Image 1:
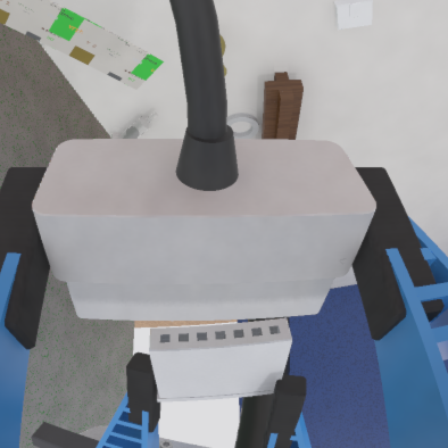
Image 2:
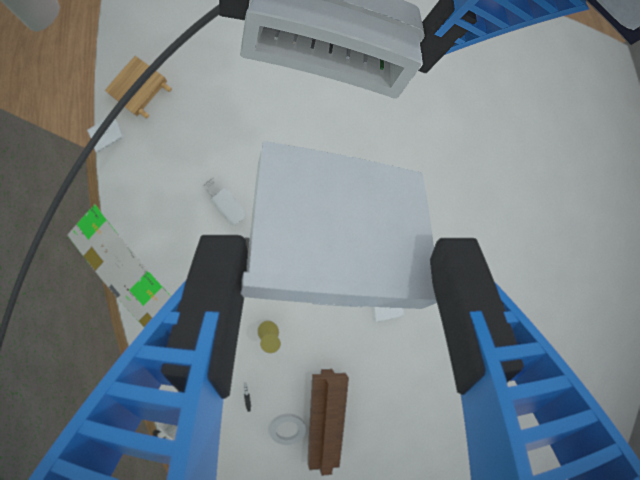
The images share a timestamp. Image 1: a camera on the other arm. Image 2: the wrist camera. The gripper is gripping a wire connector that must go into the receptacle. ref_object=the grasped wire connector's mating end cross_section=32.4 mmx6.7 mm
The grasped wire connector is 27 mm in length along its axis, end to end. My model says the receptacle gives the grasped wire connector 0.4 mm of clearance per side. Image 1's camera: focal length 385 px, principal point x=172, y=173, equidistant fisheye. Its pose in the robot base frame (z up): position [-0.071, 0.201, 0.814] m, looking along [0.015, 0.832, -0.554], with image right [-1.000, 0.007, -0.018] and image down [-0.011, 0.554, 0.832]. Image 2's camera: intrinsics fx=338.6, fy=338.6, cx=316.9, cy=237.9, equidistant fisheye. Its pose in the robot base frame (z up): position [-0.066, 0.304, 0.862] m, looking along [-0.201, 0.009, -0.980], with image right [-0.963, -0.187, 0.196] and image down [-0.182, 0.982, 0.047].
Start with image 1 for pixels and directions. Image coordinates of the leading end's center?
x=220, y=335

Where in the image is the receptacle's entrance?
x=198, y=287

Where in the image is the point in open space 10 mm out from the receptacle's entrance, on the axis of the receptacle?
x=196, y=318

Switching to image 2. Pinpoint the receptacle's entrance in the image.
x=329, y=56

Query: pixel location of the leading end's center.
x=342, y=165

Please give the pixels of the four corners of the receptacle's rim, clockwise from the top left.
x=259, y=25, x=404, y=67, x=390, y=88, x=254, y=50

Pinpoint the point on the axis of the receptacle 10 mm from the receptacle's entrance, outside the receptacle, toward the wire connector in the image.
x=325, y=86

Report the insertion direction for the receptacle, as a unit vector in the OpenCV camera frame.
[0.11, -0.93, 0.34]

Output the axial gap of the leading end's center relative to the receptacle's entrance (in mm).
25.0

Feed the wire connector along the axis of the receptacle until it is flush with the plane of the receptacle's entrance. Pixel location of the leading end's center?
x=349, y=78

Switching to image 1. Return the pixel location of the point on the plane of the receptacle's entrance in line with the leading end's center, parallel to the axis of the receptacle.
x=233, y=265

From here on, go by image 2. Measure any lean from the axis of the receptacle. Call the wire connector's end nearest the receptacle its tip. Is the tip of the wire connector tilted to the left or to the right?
The tip is tilted to the left.

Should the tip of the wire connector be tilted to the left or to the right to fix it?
The tip should be tilted to the right.

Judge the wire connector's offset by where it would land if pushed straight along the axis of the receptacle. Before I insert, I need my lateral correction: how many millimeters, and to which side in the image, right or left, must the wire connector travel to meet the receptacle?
5.1 mm, left

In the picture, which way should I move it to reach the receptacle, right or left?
left

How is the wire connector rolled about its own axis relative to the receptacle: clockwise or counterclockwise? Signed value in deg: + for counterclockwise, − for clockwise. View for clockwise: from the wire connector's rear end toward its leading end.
0

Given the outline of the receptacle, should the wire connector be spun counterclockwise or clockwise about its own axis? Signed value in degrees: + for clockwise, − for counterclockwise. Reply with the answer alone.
0

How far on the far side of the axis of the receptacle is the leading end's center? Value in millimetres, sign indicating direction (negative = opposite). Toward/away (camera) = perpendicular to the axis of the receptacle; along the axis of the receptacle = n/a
6.3

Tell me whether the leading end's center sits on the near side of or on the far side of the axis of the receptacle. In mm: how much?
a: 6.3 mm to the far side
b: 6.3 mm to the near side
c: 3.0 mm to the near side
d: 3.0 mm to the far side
a

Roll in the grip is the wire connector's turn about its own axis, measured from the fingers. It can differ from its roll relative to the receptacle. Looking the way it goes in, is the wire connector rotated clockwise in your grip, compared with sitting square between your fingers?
Yes

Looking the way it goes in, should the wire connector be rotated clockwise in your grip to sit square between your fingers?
No

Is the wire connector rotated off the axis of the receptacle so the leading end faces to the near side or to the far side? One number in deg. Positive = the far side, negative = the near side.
4

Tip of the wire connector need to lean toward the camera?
Yes

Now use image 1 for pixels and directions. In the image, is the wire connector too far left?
No

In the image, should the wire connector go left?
Yes
